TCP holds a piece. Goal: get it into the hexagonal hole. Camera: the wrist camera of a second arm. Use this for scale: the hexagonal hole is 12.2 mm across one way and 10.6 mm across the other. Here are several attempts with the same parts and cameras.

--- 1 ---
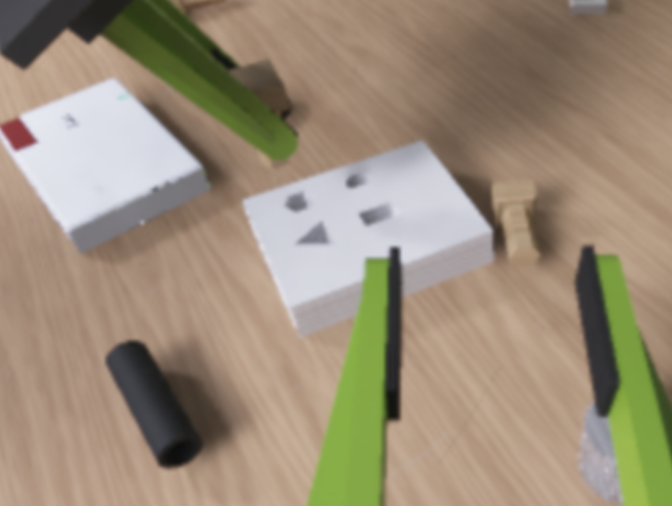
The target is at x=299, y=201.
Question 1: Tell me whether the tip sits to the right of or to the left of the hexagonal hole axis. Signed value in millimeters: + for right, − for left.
-4
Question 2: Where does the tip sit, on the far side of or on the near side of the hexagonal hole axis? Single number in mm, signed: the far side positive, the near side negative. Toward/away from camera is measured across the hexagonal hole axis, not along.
-3

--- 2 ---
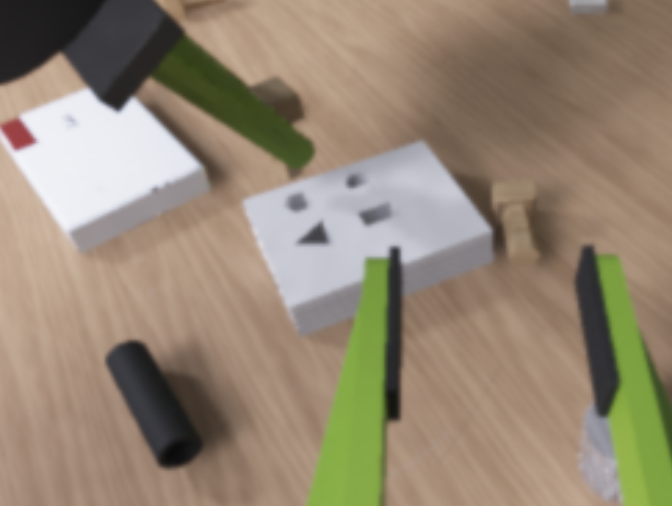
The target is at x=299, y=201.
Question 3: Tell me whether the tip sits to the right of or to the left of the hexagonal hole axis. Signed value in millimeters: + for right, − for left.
0
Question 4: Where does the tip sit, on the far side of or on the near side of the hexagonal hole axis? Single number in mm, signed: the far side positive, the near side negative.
+4

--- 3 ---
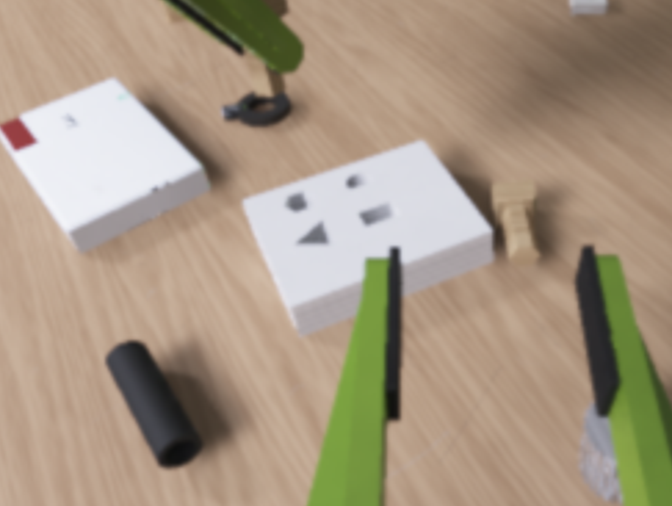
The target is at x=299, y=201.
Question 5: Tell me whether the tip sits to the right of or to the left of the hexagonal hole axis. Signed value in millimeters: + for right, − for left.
+1
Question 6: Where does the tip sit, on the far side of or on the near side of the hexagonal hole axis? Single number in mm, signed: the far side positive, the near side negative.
-8

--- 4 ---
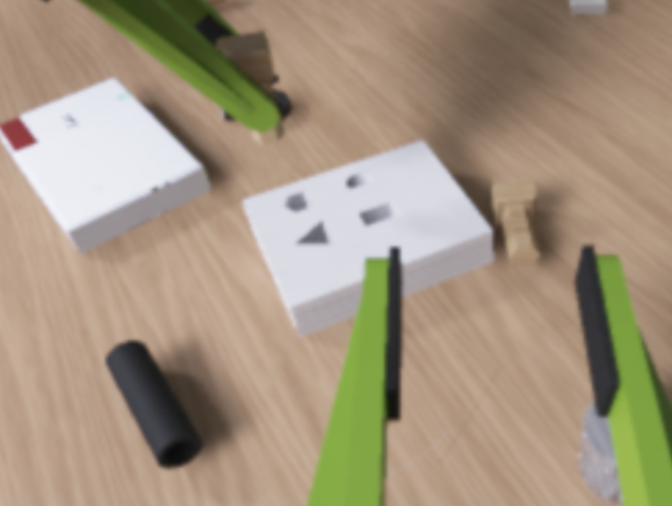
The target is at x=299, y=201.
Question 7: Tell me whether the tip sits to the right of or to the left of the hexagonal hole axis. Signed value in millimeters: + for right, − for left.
-3
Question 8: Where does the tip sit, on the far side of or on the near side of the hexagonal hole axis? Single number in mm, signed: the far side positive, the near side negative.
+2

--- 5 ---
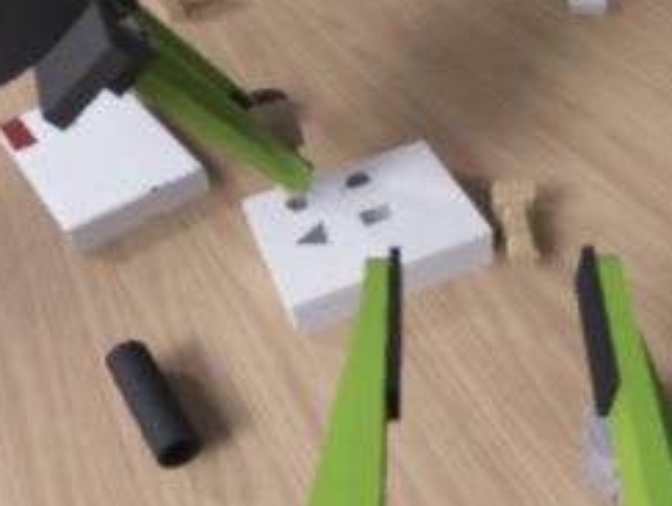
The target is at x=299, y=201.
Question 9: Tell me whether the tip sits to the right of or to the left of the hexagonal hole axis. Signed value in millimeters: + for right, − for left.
-1
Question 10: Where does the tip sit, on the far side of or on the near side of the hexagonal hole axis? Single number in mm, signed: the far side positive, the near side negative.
+2

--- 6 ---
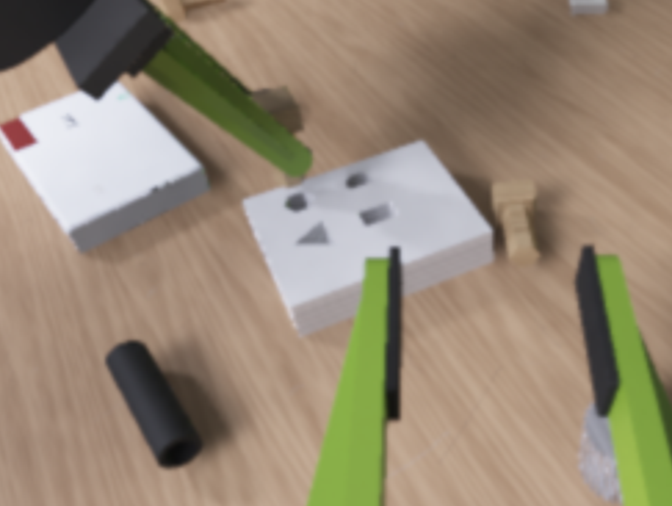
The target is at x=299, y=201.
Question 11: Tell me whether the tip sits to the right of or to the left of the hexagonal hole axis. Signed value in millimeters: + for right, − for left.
-1
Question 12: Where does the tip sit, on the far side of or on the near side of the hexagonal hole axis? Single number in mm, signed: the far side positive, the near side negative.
+5

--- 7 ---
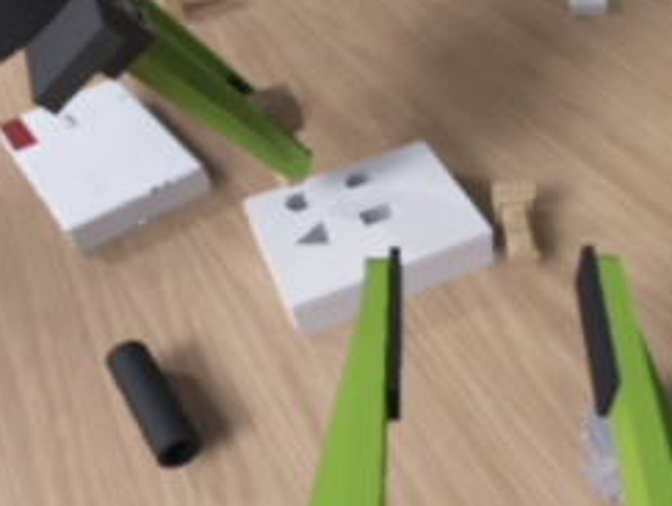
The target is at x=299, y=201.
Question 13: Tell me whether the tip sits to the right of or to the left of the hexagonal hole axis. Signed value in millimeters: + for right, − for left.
0
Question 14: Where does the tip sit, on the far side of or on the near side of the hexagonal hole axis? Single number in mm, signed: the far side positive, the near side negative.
0

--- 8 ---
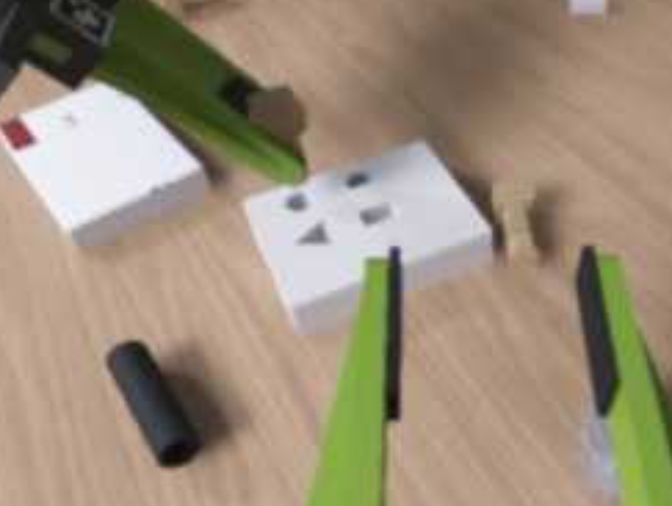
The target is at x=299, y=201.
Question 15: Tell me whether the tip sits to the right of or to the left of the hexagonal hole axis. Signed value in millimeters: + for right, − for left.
+1
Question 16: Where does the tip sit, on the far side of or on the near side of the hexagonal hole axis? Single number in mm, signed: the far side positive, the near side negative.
-1
